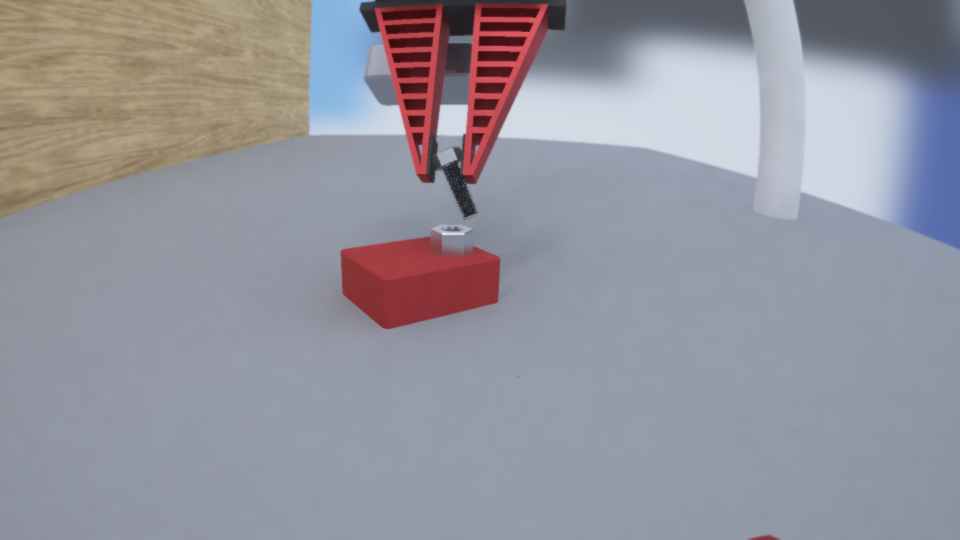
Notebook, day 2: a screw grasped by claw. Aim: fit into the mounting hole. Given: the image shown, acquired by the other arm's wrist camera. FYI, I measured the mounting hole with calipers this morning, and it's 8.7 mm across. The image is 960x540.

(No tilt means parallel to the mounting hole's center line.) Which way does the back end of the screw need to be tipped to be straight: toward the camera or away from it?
The back end needs to be tipped toward the camera.
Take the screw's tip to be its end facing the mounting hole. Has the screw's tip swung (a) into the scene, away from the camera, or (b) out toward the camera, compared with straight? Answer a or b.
b
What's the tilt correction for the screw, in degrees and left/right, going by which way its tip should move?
25° left
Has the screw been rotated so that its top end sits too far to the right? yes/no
no
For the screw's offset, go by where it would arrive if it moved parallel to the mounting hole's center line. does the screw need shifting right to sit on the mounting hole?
no
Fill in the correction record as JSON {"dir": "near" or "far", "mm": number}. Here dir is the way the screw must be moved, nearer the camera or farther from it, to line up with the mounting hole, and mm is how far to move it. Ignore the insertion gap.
{"dir": "far", "mm": 5}
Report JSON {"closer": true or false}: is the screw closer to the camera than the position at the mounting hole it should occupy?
{"closer": true}
